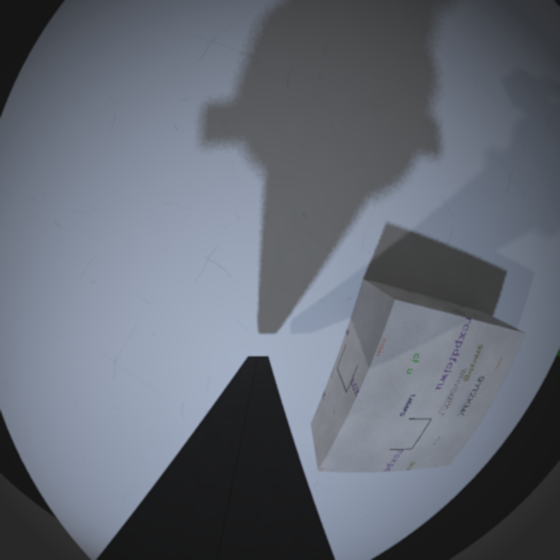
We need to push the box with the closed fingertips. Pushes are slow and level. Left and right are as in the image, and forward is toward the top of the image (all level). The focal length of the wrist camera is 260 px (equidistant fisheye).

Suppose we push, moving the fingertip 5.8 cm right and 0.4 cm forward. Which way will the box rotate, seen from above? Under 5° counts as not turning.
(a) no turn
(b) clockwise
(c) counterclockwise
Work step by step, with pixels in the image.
The push goes from (258, 361) to (374, 351).
In the image, it goes mostly right.
The center of mass is at (419, 388). Projected to the push's height, it's at (416, 385).
The push's line passes above the center of mass.
Pushing right, above the center of mass, turns it clockwise.
Answer: b
